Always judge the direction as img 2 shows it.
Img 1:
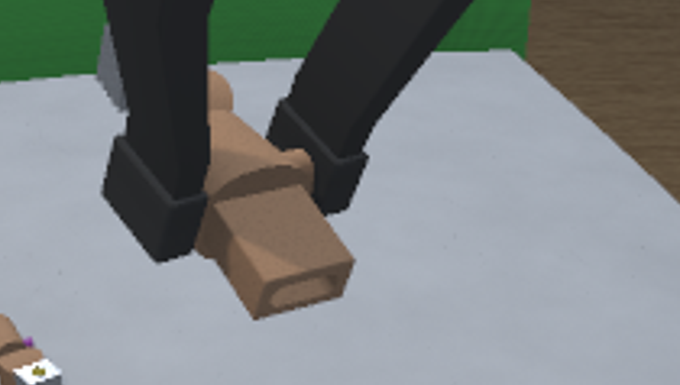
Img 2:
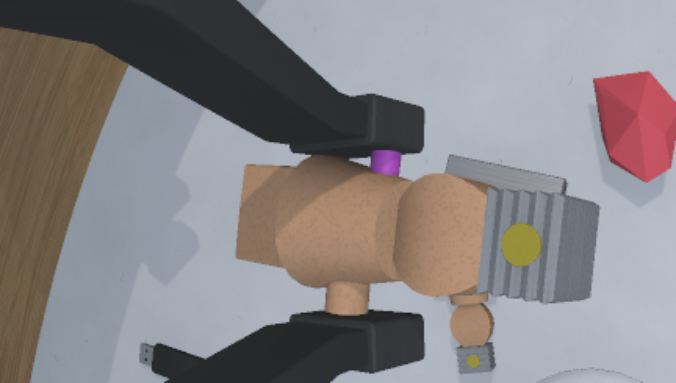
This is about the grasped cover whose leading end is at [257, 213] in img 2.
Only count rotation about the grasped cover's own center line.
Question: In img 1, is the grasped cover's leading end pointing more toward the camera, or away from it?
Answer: toward
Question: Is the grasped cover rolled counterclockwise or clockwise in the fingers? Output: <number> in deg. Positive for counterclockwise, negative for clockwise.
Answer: -3
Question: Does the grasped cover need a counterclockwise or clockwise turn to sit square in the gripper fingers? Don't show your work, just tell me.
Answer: counterclockwise
